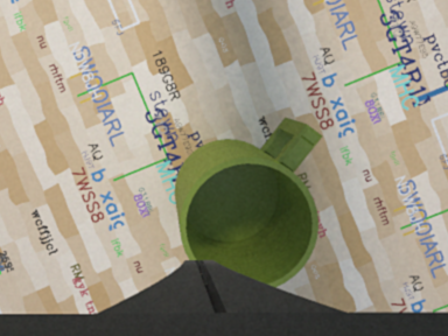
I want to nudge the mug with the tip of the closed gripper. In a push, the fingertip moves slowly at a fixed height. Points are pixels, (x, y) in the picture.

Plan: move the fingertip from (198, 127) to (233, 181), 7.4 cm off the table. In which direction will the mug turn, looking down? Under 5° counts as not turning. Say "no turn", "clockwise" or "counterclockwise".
no turn
